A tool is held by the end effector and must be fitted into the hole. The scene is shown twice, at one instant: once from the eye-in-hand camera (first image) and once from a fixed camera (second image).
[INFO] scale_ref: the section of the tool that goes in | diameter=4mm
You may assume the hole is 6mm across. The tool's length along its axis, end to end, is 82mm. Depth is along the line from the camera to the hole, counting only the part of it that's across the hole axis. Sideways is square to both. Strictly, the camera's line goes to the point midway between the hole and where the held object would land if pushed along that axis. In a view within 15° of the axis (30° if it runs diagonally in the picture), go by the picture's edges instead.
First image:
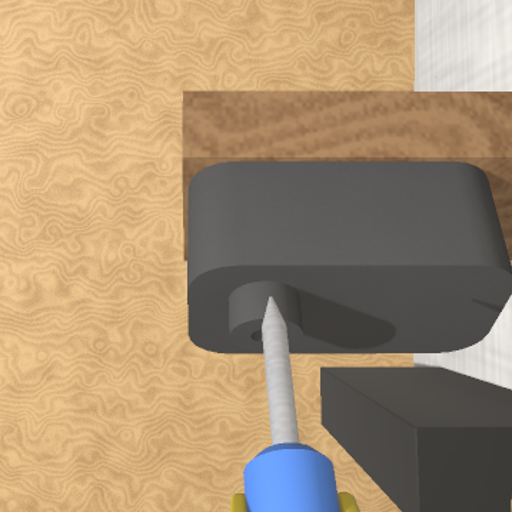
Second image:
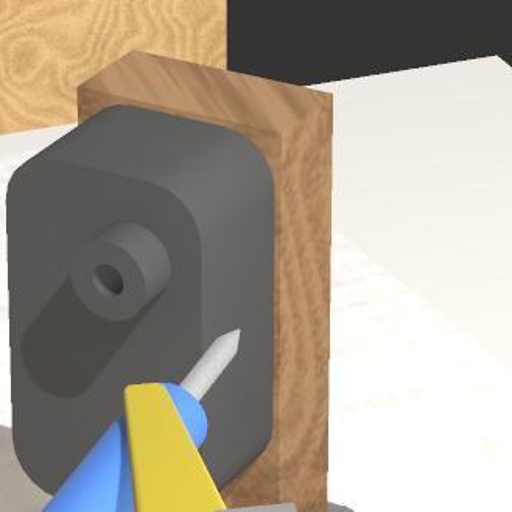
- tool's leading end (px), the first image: [270, 297]
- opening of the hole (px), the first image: [266, 335]
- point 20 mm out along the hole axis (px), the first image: [271, 434]
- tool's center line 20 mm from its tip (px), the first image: [281, 404]
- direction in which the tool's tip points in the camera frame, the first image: [-0.03, -0.69, 0.72]
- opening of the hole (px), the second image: [108, 280]
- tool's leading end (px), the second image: [238, 330]
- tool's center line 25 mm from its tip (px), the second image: [182, 402]
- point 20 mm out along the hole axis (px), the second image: [44, 329]
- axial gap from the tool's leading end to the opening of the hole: 8 mm
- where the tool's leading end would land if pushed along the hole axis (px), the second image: [261, 311]
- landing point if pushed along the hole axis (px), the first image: [268, 257]
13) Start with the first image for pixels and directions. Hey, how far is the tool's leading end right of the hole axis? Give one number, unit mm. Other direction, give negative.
1
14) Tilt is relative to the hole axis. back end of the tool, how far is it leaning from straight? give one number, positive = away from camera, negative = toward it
-8°
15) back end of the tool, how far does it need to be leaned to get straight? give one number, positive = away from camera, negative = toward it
+8°
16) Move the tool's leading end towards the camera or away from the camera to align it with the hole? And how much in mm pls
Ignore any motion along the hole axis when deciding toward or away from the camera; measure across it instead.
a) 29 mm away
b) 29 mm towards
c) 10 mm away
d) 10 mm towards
a
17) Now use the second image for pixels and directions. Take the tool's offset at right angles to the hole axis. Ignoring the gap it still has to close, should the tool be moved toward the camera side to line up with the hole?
No
